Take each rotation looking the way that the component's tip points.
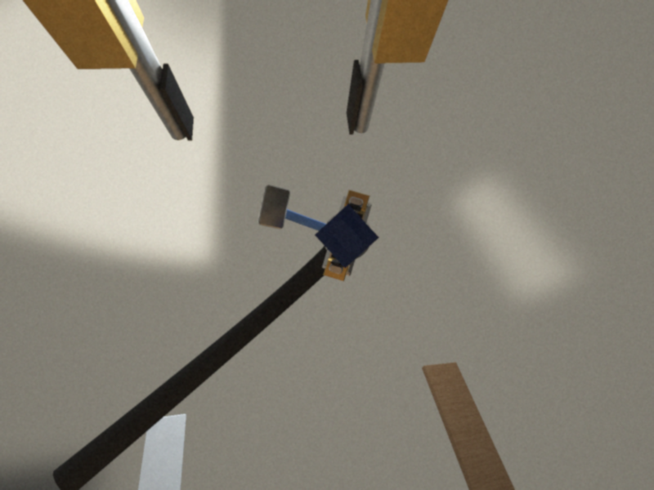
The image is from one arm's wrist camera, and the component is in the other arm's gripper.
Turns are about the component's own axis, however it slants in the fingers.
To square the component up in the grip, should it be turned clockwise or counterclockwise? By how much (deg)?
31° clockwise
